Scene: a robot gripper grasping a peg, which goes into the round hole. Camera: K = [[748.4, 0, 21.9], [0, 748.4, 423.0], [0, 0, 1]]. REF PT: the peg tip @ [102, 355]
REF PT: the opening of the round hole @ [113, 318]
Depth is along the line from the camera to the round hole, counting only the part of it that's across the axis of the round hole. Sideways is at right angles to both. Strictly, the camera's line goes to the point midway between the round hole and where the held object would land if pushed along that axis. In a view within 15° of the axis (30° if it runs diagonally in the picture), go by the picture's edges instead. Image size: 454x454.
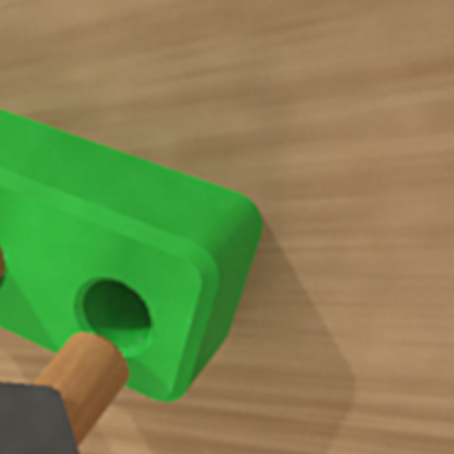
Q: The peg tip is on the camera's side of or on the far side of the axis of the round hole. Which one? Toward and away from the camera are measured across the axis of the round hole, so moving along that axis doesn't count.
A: Far side
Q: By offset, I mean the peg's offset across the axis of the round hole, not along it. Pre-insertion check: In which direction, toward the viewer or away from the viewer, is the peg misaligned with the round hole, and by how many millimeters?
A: Away from the viewer, 4.2 mm
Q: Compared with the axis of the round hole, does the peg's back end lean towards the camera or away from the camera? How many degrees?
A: Away, 9 degrees
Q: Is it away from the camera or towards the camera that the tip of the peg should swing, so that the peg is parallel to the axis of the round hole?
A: Away
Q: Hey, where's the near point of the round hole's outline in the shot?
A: [133, 295]
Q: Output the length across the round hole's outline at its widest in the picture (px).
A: 78 px
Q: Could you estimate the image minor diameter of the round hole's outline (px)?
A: 58 px
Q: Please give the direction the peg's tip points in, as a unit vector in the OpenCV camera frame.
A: [0.56, -0.68, 0.47]
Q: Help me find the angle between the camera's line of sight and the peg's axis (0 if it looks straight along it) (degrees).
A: 54 degrees
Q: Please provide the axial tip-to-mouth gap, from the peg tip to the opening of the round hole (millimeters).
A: 2.5 mm
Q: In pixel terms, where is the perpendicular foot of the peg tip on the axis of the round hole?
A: [104, 327]
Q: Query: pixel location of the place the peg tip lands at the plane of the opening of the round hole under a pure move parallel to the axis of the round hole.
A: [111, 346]
